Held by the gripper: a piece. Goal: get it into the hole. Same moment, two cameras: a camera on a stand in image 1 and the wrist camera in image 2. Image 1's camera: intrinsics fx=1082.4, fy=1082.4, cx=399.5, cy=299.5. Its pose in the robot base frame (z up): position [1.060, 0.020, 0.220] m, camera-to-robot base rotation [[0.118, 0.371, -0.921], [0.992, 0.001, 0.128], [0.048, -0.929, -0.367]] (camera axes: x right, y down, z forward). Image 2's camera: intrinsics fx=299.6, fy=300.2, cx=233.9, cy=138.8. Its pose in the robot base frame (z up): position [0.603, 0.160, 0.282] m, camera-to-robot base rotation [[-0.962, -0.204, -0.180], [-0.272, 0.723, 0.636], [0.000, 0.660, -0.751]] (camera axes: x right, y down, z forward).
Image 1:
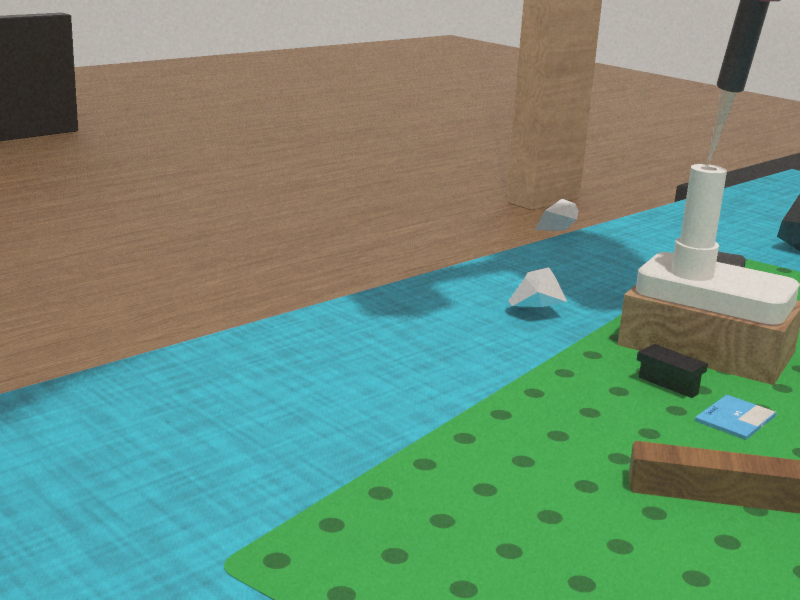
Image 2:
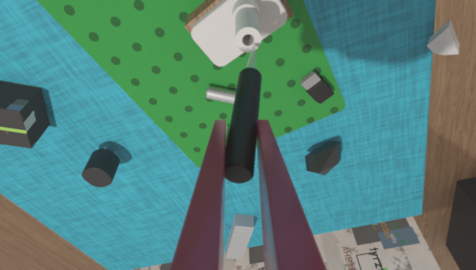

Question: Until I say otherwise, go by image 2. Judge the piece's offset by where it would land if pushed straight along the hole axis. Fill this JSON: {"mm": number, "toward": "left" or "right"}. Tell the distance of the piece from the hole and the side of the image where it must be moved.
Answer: {"mm": 3.7, "toward": "left"}

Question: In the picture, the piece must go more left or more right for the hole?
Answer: More left

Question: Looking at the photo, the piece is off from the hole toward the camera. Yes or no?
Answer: No

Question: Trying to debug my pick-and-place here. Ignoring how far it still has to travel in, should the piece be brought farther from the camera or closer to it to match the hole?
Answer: Closer

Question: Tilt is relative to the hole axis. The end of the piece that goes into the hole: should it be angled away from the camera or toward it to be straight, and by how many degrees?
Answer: Away from the camera, 3°

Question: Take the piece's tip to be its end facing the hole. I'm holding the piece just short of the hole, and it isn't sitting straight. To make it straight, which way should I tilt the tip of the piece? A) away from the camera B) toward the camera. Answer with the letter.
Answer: A

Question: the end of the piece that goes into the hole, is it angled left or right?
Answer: right

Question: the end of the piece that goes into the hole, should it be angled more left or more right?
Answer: left
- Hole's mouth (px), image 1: [708, 168]
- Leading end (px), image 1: [708, 163]
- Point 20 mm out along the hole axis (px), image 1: [715, 127]
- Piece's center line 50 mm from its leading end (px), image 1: [737, 61]
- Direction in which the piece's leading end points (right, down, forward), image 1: [-0.15, 0.89, 0.43]
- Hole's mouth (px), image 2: [248, 40]
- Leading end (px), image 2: [254, 44]
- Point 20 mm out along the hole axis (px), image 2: [249, 54]
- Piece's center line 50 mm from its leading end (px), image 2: [248, 90]
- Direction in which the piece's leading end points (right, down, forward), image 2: [0.11, -0.70, 0.70]
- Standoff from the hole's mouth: 1.5 mm
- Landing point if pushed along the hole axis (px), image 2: [254, 43]
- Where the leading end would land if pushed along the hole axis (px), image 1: [707, 166]
